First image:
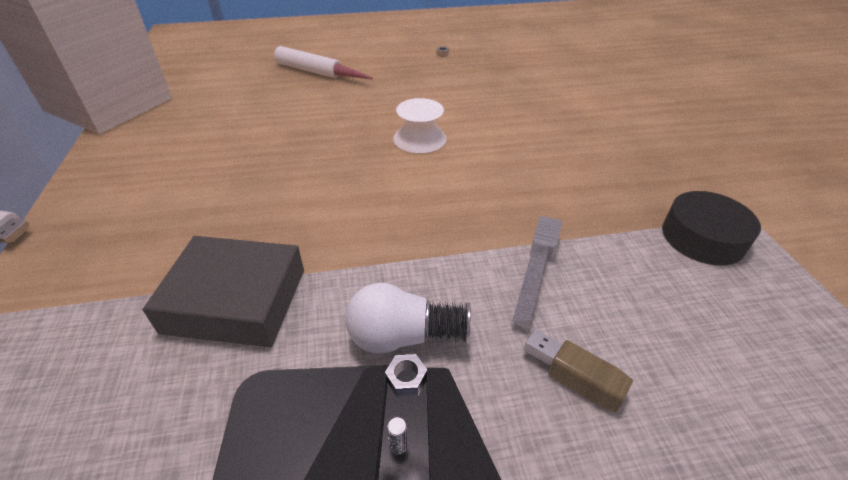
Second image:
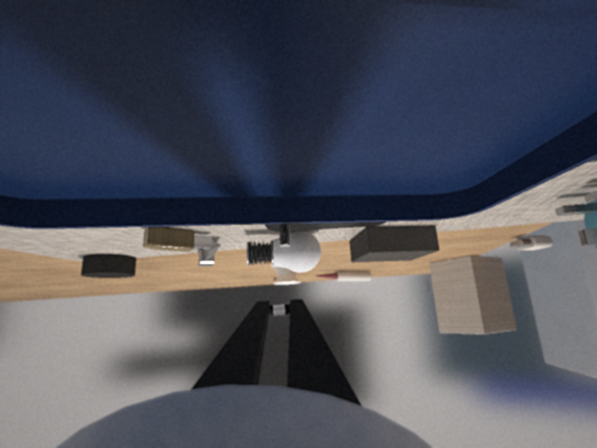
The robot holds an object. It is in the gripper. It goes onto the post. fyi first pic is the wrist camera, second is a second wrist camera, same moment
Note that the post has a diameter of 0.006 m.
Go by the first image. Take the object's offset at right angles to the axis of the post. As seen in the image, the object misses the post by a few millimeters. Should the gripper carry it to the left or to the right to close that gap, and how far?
To the left, 3.6 mm
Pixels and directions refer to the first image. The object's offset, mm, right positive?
3.6 mm
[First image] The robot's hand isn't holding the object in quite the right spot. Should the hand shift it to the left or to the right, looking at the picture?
It should shift it to the left.
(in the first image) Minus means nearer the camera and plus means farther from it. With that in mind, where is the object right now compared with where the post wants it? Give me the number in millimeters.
-1.3 mm
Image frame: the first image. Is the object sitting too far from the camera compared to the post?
No
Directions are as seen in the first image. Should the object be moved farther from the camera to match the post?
Yes
